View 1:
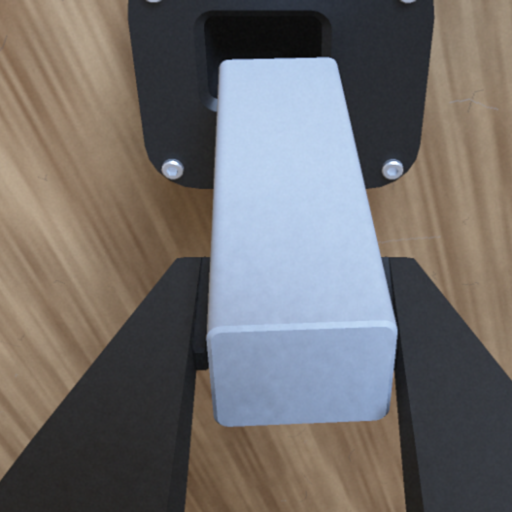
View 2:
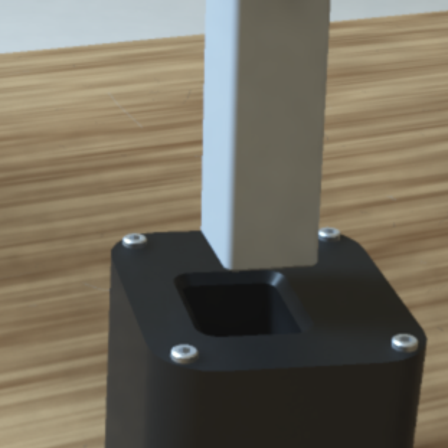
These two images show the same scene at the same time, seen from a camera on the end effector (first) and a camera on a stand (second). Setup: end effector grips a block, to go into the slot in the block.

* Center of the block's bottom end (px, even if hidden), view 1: (278,99)
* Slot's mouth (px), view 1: (263,63)
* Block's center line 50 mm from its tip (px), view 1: (292,257)
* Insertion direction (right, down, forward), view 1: [0.00, -0.63, 0.78]
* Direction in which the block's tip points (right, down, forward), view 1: [-0.05, -0.61, 0.79]
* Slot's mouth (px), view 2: (242,302)
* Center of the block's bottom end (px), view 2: (257,247)
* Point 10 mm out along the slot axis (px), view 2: (245,251)
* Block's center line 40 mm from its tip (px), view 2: (265,27)
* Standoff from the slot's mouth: 9.2 mm
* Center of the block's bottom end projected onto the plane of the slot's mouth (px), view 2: (254,293)
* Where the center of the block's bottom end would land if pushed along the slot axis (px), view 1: (279,77)
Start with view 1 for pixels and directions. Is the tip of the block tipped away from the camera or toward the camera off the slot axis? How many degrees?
Away, 2 degrees
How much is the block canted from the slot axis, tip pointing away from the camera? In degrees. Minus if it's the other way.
2
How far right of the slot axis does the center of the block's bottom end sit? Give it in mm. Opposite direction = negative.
3.3
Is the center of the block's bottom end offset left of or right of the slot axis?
Right
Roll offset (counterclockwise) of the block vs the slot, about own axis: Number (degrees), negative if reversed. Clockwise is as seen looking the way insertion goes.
0
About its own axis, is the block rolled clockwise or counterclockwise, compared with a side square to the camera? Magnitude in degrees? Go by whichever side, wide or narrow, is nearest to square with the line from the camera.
Clockwise, 4 degrees
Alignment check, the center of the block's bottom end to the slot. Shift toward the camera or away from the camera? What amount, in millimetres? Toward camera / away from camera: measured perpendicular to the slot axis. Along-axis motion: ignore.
Toward, 2.9 mm
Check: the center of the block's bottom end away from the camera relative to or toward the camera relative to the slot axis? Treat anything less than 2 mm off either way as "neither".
Away
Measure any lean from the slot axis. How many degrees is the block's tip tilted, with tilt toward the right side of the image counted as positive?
-3°
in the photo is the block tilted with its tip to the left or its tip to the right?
left
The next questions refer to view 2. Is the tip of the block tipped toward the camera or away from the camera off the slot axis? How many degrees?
Toward, 3 degrees
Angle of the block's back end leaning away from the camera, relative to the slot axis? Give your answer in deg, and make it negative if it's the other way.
3
